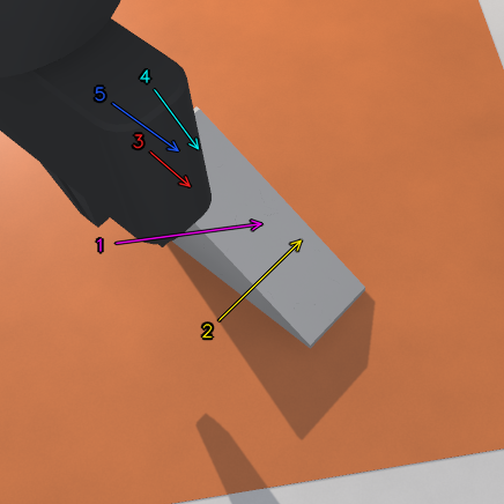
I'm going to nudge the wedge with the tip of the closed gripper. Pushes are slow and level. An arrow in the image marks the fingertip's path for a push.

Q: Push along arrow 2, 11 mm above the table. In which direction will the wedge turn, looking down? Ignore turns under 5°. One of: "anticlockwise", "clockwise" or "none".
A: anticlockwise
